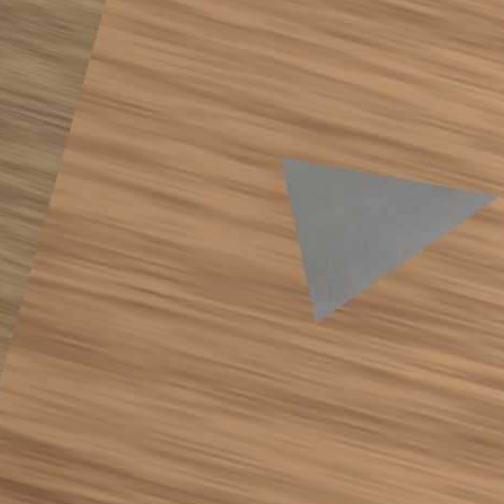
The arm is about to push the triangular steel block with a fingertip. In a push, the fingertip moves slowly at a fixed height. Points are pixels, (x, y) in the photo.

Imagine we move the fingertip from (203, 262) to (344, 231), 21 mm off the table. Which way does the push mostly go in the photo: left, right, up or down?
right

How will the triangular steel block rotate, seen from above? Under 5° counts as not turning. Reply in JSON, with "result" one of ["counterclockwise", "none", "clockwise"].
{"result": "none"}
